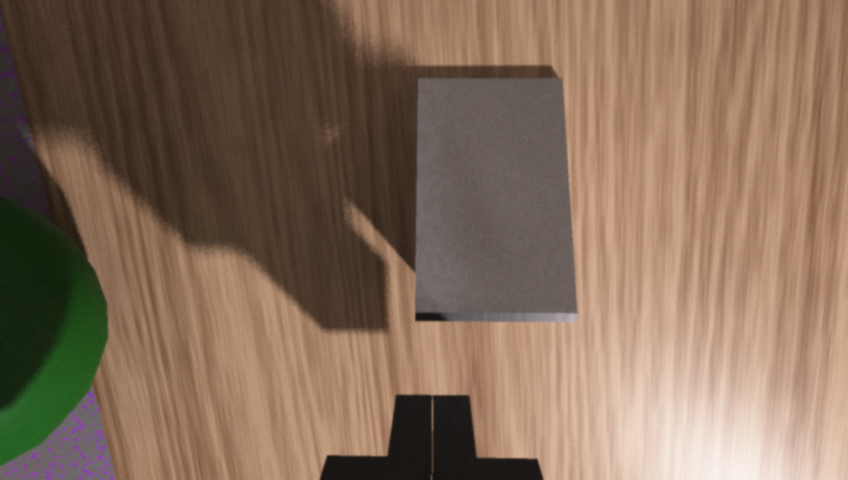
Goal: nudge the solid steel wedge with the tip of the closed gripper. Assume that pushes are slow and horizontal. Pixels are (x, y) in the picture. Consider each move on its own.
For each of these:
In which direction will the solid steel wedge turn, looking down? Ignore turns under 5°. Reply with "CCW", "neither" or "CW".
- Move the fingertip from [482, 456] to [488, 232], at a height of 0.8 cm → neither
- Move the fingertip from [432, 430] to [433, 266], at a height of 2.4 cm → CW
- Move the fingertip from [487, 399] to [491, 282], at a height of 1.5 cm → neither
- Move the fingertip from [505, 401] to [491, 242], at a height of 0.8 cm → neither
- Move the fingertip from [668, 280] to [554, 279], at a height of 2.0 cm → CW
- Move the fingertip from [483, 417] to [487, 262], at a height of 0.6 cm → neither
